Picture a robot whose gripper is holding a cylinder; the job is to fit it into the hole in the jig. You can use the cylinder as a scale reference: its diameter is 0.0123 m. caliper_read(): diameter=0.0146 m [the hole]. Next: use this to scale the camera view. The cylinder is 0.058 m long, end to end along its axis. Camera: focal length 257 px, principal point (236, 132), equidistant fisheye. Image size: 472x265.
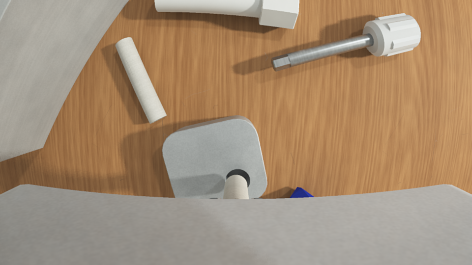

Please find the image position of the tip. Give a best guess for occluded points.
(235, 185)
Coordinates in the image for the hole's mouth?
(237, 180)
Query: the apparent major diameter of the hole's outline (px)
25 px
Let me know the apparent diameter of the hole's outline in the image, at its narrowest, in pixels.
23 px
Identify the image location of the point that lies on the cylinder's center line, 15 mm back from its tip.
(235, 195)
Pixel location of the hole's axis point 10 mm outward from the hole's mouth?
(237, 186)
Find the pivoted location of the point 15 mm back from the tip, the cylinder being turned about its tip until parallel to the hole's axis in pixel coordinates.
(235, 195)
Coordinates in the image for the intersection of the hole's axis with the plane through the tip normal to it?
(237, 185)
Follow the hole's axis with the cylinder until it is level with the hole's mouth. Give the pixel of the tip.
(235, 180)
